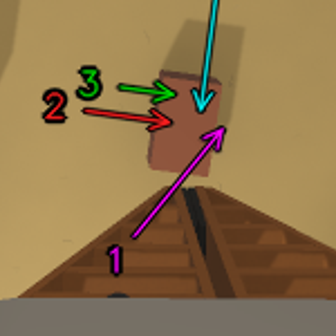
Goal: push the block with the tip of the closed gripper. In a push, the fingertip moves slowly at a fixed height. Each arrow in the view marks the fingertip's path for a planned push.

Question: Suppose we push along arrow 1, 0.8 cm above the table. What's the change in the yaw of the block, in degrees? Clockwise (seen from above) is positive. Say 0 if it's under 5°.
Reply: -32
